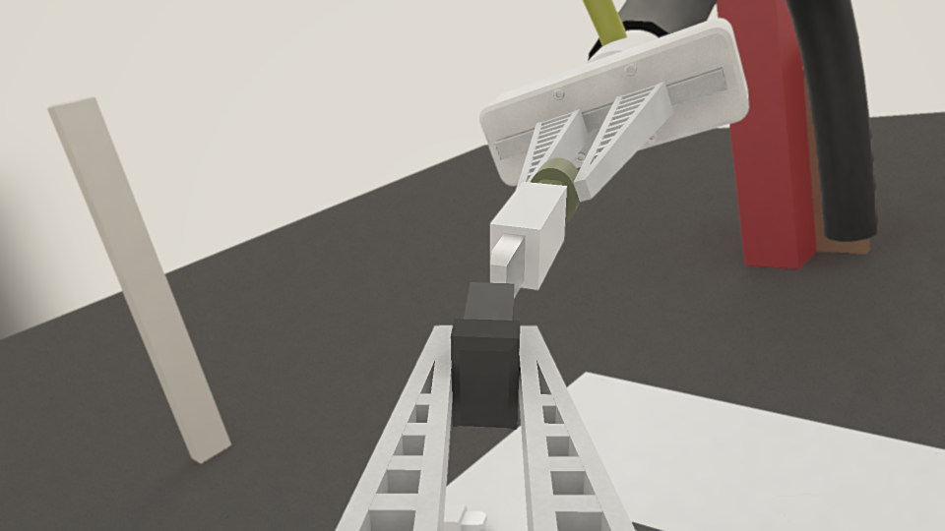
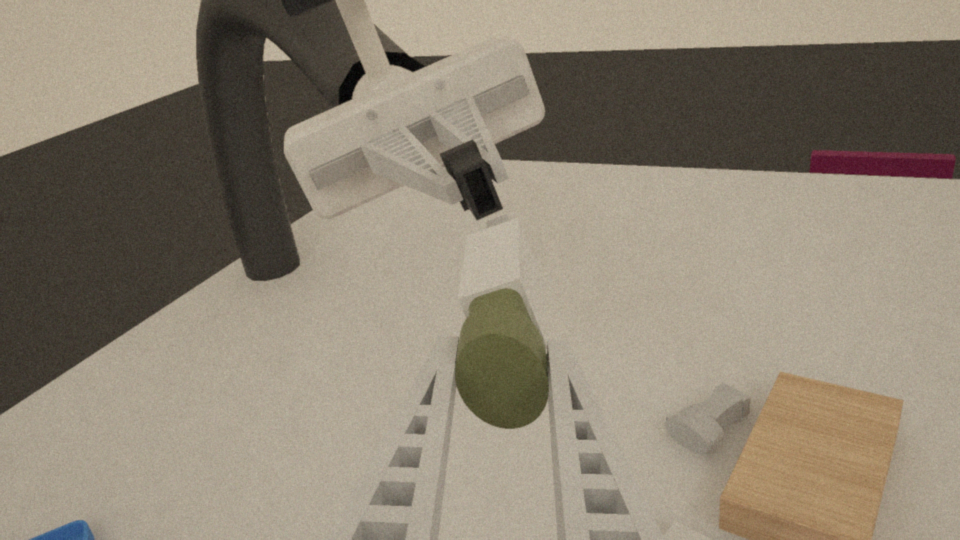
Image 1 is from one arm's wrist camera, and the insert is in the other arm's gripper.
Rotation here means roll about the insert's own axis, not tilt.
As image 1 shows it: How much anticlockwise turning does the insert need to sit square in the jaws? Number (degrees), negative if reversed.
22

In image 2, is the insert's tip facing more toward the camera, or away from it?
away

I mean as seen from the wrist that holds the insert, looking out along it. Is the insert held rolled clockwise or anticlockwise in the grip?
anticlockwise

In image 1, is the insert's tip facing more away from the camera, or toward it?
toward
